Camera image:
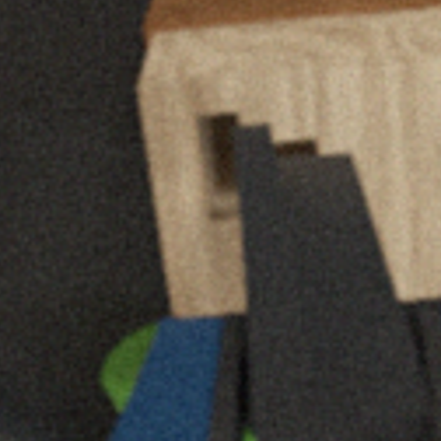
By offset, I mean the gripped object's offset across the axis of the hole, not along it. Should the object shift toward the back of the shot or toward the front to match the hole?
Toward the back

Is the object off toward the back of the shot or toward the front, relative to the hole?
Toward the front

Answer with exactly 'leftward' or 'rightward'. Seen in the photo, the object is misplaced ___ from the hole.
rightward

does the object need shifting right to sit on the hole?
no

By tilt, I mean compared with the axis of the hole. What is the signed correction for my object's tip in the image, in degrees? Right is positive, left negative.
3.3°
